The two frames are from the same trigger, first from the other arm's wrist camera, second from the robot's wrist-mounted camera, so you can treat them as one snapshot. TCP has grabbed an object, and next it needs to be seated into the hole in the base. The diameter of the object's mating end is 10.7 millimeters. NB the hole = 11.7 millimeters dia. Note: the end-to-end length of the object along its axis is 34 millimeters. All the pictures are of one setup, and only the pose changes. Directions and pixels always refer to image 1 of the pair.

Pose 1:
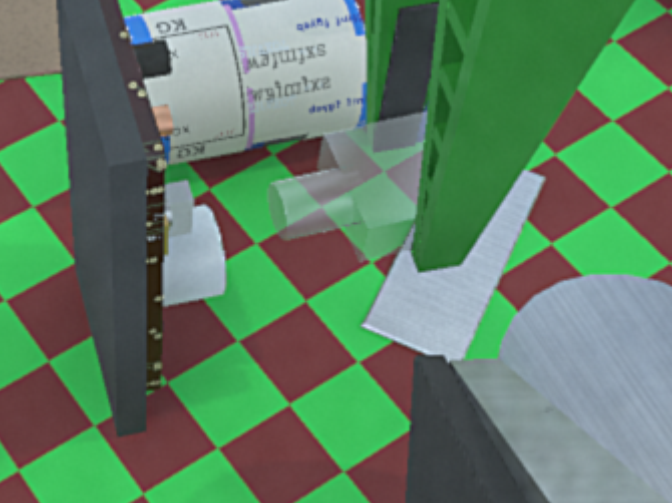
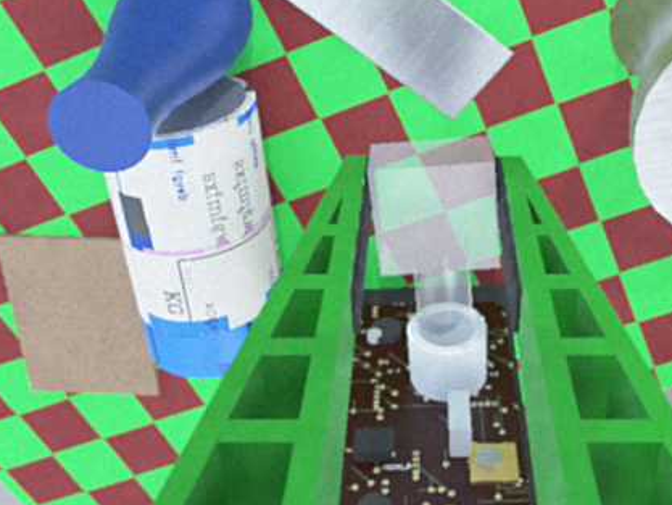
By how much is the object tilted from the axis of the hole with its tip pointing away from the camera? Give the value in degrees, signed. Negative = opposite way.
-2

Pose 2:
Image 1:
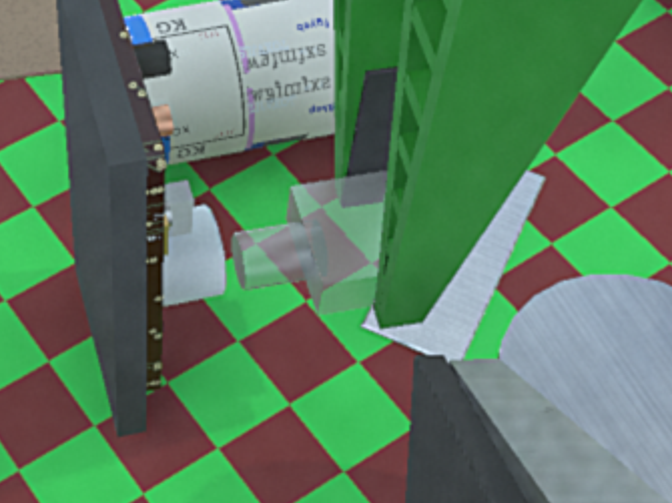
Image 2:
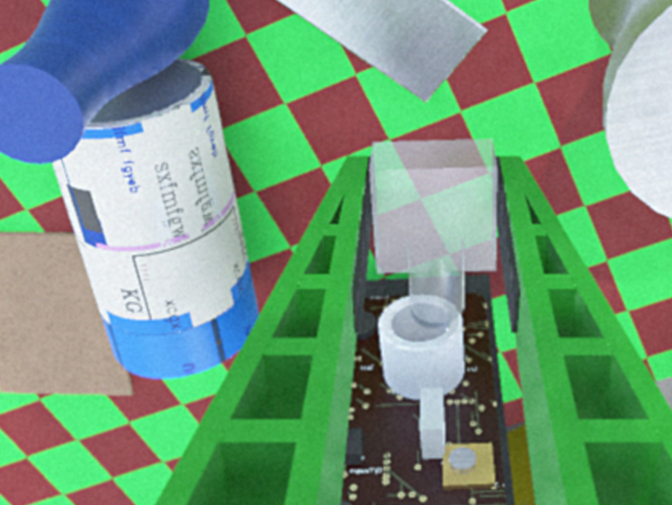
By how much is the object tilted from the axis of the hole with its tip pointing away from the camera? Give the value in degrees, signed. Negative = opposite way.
1

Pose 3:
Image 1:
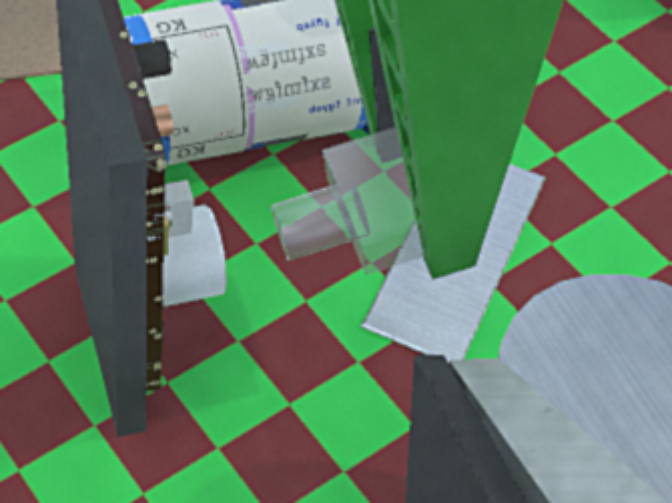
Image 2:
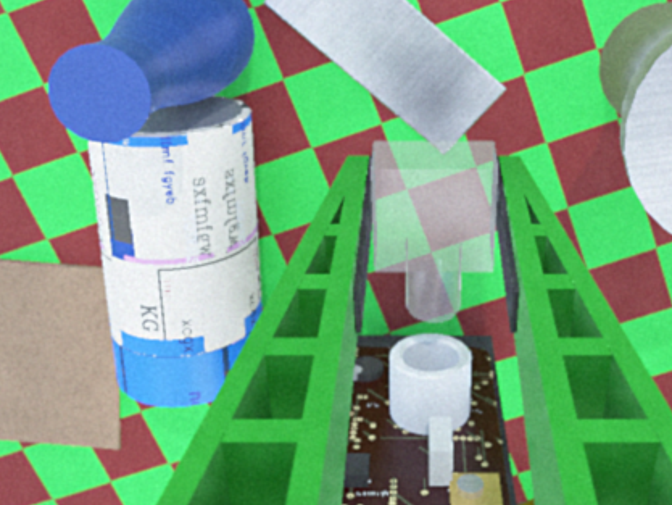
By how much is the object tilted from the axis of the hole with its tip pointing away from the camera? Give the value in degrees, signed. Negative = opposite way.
9

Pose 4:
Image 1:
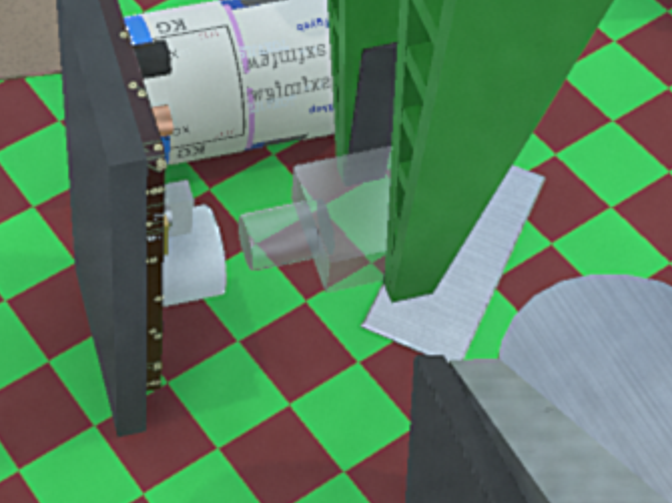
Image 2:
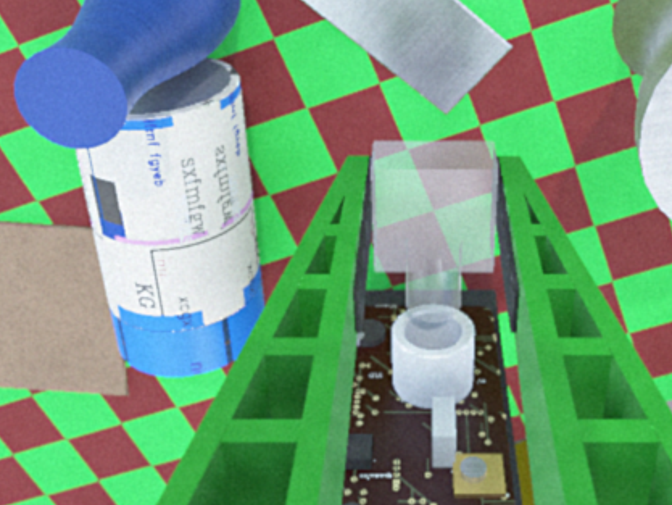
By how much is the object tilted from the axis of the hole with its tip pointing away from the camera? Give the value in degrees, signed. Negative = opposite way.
2
